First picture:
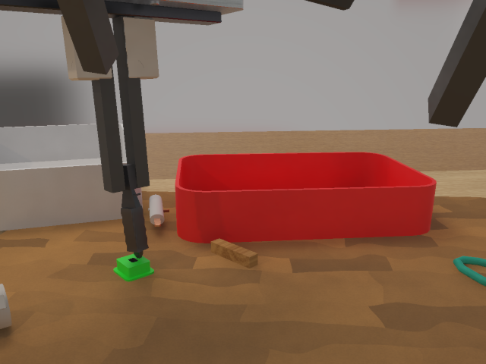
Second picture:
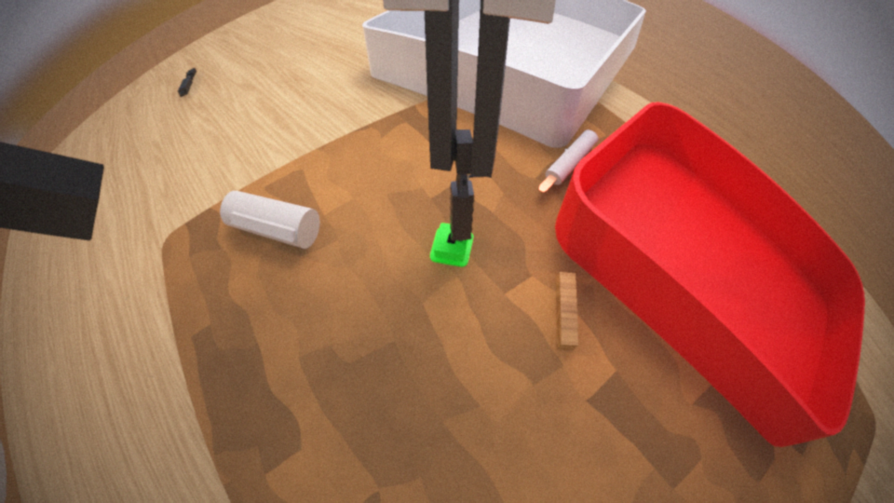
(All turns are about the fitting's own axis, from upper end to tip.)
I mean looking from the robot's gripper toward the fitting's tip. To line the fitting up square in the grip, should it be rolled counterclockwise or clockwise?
Clockwise
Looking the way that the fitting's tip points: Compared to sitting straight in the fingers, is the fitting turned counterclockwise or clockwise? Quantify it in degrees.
17° counterclockwise
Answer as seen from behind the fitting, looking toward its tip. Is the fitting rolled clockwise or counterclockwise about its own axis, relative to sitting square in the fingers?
Counterclockwise
